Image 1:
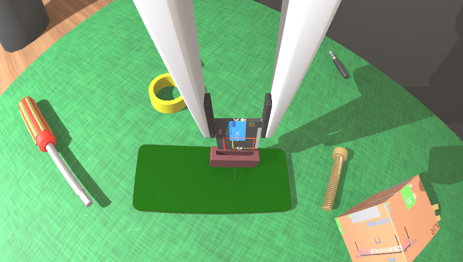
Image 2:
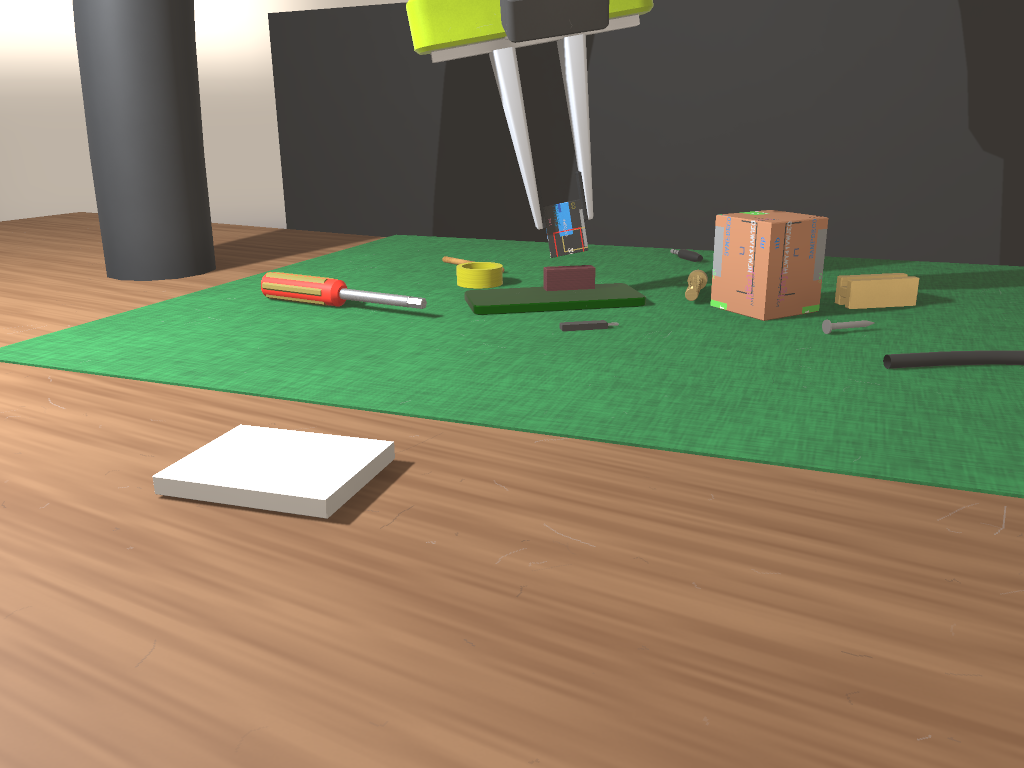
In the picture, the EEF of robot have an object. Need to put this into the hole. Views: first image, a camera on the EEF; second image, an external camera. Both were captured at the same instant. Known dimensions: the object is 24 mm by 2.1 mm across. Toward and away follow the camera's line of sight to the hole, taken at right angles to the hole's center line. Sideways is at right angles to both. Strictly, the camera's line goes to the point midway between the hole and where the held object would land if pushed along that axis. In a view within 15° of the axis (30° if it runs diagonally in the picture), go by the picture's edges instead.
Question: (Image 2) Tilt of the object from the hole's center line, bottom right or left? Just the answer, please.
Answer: right
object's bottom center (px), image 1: (237, 148)
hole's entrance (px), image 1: (235, 153)
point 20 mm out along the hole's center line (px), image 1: (241, 139)
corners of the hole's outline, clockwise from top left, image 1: (216, 150), (254, 151), (254, 155), (216, 154)
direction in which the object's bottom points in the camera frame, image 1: [0.02, 0.50, 0.87]
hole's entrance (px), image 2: (569, 267)
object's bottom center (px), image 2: (569, 254)
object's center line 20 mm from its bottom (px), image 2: (564, 222)
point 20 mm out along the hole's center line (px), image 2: (569, 235)
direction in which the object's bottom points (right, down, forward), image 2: [0.18, 0.94, 0.30]
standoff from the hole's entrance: 8.2 mm
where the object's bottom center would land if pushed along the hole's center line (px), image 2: (569, 267)
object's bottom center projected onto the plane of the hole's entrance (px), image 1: (235, 153)
